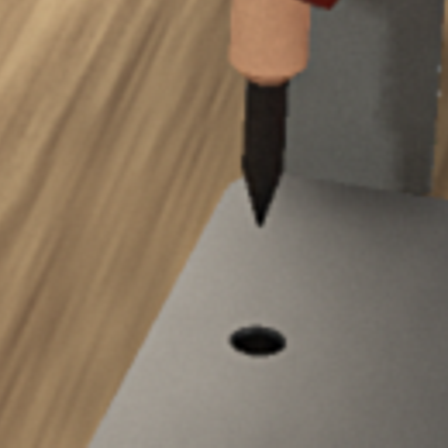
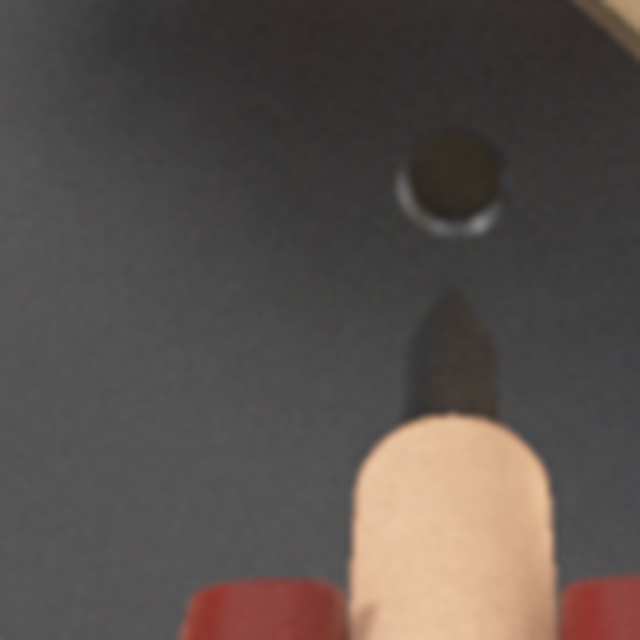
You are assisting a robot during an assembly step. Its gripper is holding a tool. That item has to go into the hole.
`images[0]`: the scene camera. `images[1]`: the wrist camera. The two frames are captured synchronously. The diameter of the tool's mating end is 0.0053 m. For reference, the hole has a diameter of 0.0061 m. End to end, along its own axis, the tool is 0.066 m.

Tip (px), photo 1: (259, 225)
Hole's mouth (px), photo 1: (257, 341)
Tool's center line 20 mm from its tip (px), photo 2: (452, 475)
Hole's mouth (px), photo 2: (454, 183)
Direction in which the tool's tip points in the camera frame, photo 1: [-0.05, 0.96, 0.29]
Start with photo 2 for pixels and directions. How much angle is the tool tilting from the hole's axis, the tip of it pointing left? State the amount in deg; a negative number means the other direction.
0
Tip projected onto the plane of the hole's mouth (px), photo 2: (450, 172)
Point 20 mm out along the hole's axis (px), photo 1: (265, 198)
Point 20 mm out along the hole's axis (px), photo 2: (455, 332)
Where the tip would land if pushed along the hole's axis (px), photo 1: (253, 343)
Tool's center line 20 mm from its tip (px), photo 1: (267, 78)
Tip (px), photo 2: (451, 292)
